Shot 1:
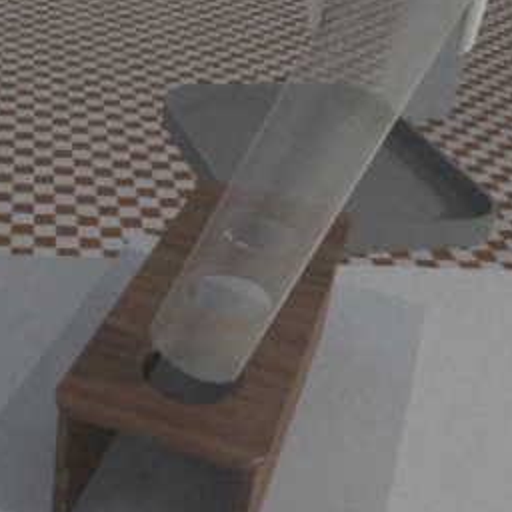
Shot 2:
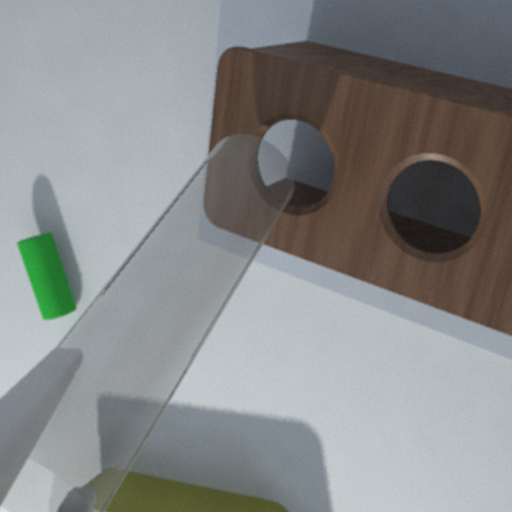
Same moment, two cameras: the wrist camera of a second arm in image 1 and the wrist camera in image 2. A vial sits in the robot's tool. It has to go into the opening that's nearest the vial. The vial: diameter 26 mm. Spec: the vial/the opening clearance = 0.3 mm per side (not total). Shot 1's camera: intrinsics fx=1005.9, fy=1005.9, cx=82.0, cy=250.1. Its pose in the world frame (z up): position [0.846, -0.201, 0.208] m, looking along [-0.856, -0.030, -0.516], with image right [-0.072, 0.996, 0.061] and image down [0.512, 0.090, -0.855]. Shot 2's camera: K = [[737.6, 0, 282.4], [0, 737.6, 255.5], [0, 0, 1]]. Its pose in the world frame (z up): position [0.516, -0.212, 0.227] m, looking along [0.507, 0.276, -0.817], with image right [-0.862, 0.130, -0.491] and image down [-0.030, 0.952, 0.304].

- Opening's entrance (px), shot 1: [189, 368]
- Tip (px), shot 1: [192, 353]
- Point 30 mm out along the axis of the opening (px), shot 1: [202, 277]
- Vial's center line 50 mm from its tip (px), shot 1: [285, 194]
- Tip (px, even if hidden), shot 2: [253, 172]
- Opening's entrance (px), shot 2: [292, 165]
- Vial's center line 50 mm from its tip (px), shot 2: [176, 283]
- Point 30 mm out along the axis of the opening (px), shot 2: [237, 188]
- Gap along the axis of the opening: 11 mm
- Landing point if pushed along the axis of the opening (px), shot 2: [271, 164]
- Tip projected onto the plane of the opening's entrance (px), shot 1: [187, 384]

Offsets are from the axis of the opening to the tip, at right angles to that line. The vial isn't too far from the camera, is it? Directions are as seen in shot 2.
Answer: Yes, it is.

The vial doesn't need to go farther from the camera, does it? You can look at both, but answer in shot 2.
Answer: No, it doesn't.

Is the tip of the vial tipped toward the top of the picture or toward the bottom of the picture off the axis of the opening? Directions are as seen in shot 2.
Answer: Up

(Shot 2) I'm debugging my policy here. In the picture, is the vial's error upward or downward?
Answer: Upward

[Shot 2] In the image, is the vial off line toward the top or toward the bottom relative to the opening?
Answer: Toward the top

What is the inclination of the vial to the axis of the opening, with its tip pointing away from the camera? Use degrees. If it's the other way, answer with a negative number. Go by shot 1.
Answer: -8
